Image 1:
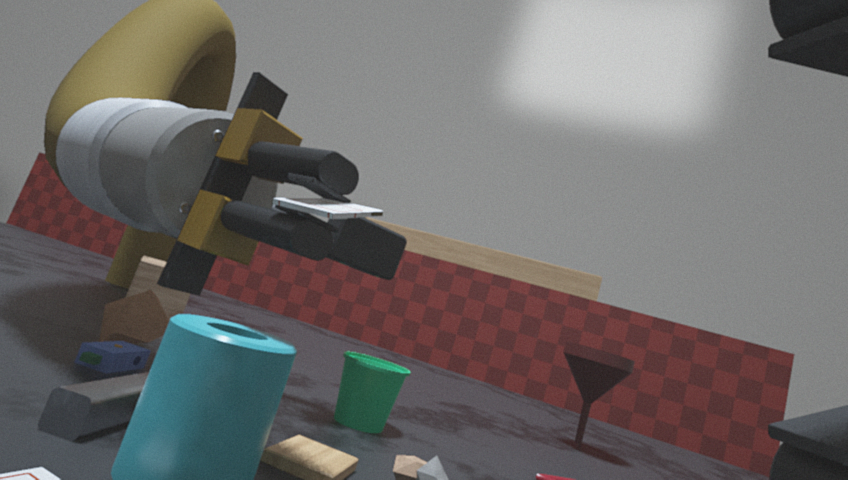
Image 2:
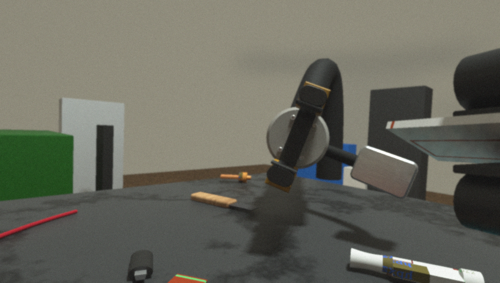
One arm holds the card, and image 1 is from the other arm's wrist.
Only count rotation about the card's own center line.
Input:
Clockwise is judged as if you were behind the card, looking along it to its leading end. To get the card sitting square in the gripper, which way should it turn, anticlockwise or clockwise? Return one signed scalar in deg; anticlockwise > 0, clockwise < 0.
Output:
23
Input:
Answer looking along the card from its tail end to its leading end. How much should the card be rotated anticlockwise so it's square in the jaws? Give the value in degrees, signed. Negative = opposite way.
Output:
23
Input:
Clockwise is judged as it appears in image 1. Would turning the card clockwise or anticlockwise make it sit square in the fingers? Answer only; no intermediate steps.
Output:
clockwise
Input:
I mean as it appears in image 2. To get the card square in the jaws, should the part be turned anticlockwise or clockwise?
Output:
anticlockwise
